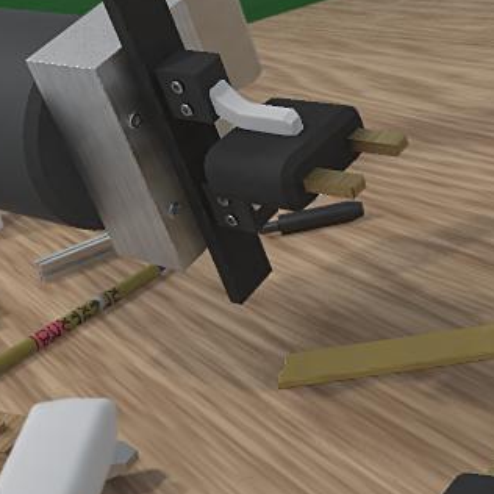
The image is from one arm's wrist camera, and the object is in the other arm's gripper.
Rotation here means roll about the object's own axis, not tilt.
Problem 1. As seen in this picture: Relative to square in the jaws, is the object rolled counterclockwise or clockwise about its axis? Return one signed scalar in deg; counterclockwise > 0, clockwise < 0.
-5
